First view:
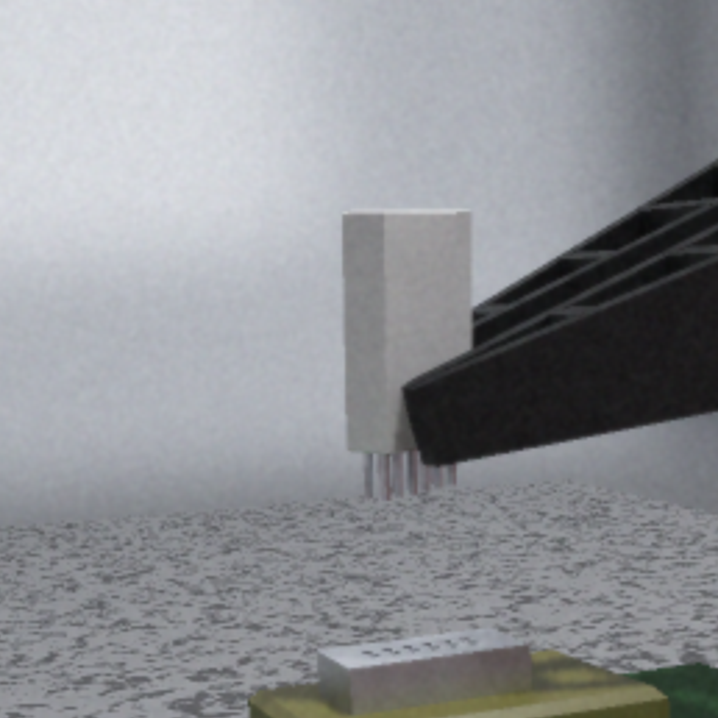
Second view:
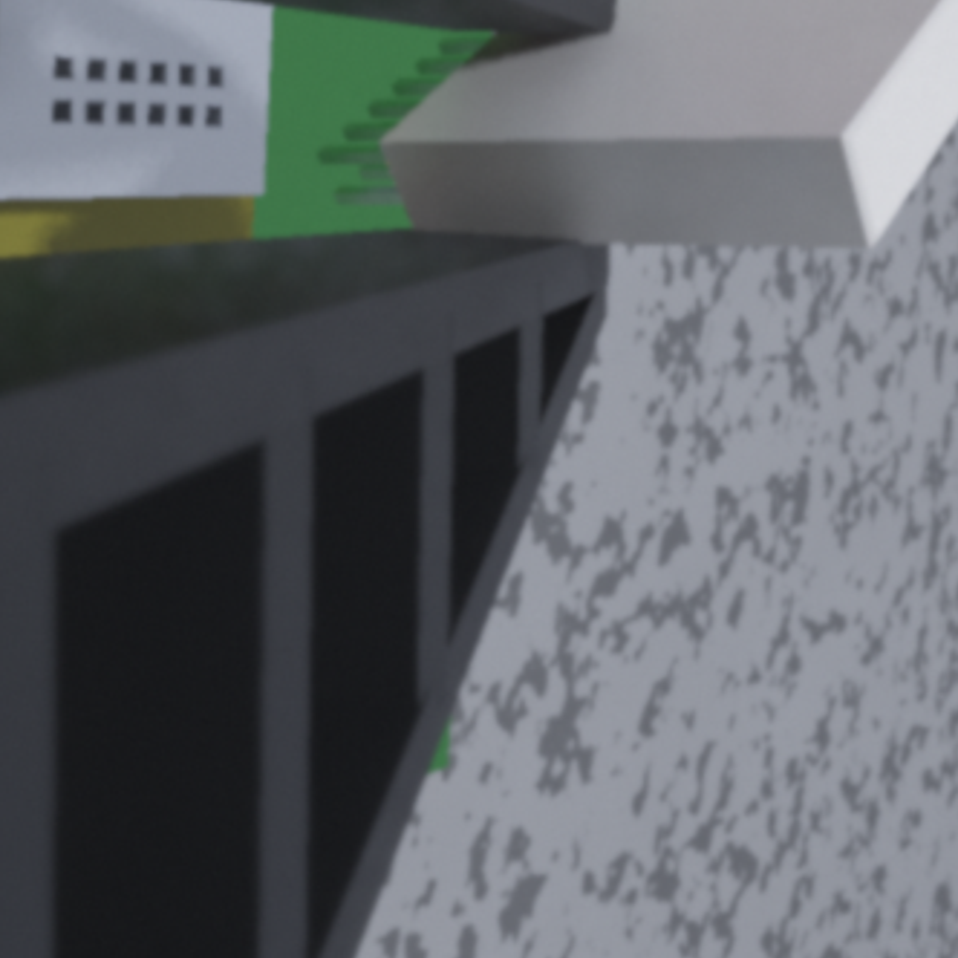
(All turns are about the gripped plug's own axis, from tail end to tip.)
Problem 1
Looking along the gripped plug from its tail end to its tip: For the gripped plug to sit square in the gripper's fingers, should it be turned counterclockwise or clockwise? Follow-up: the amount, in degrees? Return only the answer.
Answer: Clockwise, 31°
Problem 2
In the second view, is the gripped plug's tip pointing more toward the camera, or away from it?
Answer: Away
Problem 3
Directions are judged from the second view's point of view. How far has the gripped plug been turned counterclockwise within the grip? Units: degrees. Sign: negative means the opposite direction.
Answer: 31
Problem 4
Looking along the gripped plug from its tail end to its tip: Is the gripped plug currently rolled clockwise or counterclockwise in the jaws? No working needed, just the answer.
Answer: Counterclockwise
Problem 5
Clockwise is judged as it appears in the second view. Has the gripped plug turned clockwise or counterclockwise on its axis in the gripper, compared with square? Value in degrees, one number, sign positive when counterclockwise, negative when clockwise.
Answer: 31
